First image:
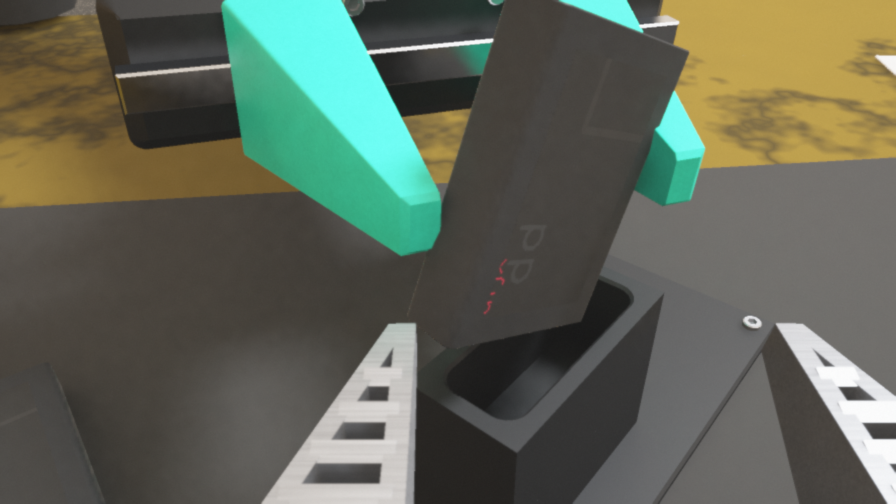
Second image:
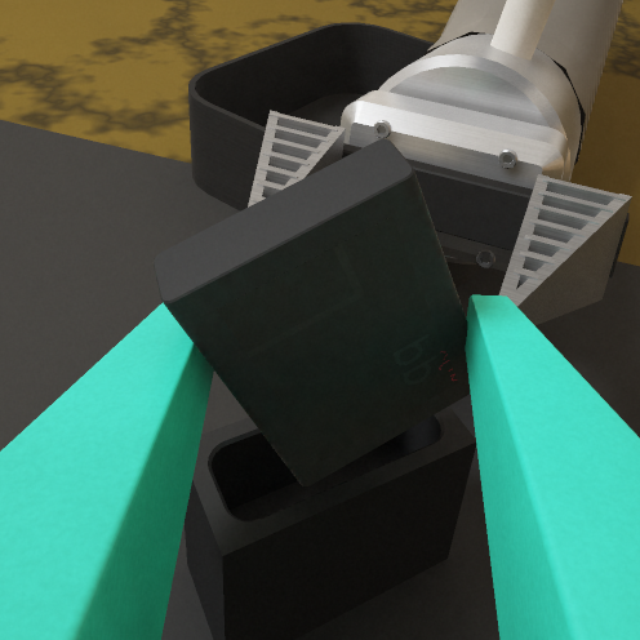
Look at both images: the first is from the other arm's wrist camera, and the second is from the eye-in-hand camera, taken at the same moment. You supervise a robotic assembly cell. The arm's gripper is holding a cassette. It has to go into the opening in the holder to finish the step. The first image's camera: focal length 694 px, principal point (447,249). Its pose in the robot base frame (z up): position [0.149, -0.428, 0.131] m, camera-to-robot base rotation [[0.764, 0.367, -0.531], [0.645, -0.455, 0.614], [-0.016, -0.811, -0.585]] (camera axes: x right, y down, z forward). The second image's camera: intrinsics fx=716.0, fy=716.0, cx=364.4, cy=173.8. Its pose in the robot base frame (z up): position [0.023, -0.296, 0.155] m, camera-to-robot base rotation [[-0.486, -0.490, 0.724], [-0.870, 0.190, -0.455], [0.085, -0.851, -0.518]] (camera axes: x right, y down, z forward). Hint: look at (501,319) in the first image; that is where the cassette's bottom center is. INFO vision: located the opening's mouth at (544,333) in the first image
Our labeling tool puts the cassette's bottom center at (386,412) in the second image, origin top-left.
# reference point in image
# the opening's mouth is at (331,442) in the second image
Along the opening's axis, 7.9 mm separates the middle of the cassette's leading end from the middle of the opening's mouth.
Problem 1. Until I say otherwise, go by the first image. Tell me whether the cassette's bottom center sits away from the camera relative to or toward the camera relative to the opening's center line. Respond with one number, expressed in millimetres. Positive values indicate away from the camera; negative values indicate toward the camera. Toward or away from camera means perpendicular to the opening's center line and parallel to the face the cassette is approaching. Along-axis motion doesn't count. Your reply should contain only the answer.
-5.6
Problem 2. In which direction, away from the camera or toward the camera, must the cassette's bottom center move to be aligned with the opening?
away
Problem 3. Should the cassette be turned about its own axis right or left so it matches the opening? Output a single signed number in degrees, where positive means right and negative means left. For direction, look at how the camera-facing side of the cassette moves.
7
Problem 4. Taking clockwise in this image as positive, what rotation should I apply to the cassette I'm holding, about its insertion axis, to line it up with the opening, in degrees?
-7°
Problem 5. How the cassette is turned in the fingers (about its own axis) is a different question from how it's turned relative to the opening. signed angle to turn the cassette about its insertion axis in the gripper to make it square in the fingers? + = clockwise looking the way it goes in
+23°
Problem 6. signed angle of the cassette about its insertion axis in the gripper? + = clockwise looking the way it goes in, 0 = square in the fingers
-23°
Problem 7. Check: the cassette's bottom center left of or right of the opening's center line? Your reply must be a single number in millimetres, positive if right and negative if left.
-8.1
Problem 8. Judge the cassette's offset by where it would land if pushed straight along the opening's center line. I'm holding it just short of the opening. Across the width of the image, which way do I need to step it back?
To the right.
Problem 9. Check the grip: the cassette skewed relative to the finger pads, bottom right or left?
left
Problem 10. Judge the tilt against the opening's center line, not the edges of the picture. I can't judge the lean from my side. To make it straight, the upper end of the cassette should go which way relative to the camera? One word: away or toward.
toward
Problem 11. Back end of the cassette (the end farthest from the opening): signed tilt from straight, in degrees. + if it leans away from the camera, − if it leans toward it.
18°
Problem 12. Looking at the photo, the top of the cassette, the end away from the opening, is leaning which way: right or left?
right
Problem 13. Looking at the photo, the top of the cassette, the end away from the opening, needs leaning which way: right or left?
left
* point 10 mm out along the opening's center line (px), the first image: (548,293)
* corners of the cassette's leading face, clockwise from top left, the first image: (402,315), (540,294), (584,321), (448,351)
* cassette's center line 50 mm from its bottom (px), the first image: (602,39)
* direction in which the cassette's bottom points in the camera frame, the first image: [-0.29, 0.90, 0.32]
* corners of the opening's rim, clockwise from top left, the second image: (204,451), (405,375), (449,433), (236,526)
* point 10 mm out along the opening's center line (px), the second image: (334,406)
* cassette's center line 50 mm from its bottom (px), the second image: (288,228)
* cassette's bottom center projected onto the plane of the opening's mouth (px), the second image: (382,440)
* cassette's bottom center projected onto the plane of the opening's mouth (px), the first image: (499,351)
